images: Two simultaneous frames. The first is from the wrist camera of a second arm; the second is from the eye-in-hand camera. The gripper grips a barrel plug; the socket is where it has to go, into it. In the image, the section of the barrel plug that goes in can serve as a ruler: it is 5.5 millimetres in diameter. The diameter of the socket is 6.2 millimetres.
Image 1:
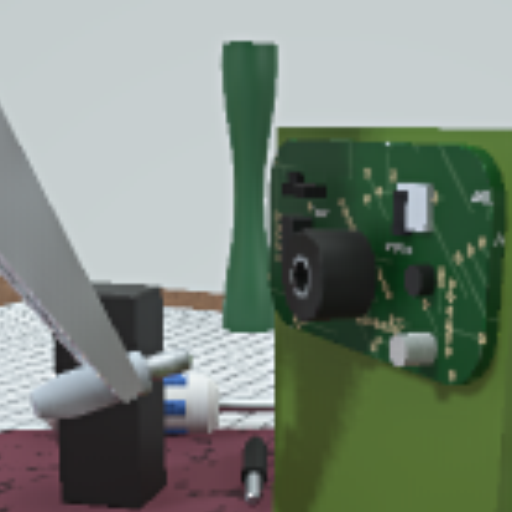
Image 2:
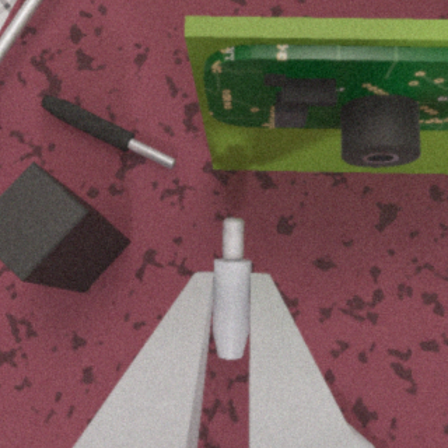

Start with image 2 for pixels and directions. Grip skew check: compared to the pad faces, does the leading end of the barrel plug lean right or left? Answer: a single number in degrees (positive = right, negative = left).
0
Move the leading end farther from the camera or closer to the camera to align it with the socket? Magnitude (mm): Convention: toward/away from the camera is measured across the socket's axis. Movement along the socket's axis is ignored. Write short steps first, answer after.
Image 2: leading end at [233, 218], socket at [380, 158]
Image 1: leading end at [188, 357], socket at [301, 276]
Let g be the gap along the axis, d the offset away from image 2's camera, and s the offset to the right in image 2
s ≈ -35.6 mm
In image 2 it looks 14.1 mm out along the axis: 0.96 g + 0.27 d + 0.04 s = 14.1
In image 1 it looks 16.6 mm across the axis (down is positive): 1.0 d + 0.06 s = 16.6
Solving: g = 10.9 mm, d = 18.7 mm
Answer: Closer, 18.7 mm
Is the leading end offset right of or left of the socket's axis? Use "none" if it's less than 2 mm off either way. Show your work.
Leading end at [233, 218], socket at [380, 158]
Gap along the axis ≈ 10.8 mm
Pushed straight in, it lands at [234, 178]
Its miss has a component of 145.1 px left
Scale that way ≈ 4.07 px/mm
Offset = 145.1 / 4.07 = 35.7 mm
Answer: Left
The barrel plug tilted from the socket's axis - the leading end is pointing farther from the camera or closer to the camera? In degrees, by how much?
Closer, 12 deg
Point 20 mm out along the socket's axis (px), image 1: [206, 281]
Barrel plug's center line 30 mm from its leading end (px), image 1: [60, 397]
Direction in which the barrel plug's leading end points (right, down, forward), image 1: [0.87, -0.32, 0.39]
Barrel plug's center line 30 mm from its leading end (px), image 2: [230, 333]
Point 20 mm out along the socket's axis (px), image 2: [383, 245]
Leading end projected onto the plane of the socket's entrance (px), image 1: [232, 353]
